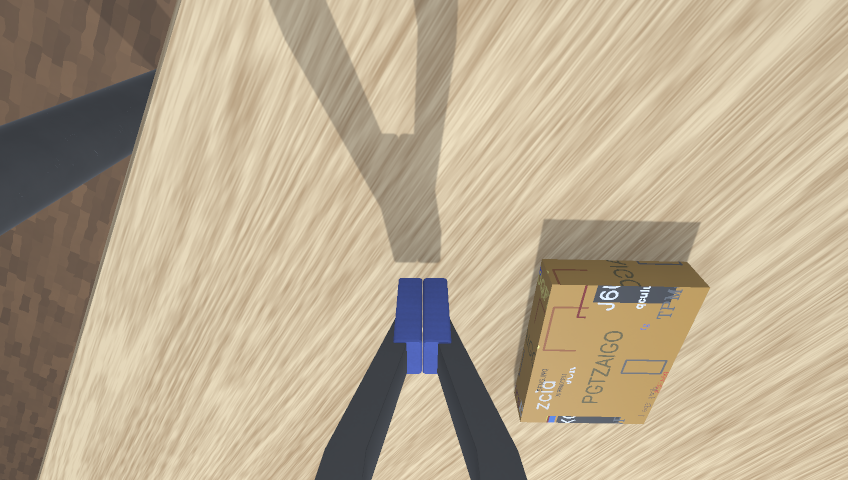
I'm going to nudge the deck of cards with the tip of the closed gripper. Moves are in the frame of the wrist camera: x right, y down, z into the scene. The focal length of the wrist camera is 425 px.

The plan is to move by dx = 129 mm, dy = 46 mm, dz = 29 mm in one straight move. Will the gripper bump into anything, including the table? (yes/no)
yes

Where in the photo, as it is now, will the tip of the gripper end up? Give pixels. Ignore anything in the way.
(705, 387)
